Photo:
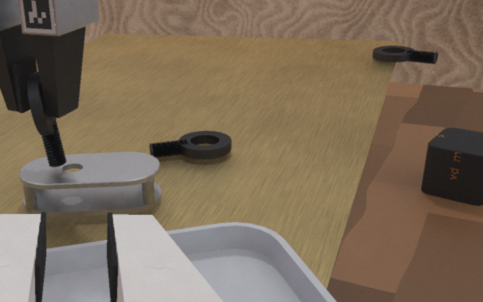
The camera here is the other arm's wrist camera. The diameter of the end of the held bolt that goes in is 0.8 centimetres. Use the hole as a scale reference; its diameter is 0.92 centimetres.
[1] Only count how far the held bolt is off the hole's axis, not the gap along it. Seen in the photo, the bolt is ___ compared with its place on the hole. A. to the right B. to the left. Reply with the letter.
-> B
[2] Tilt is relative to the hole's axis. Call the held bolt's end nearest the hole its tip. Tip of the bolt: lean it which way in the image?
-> Left
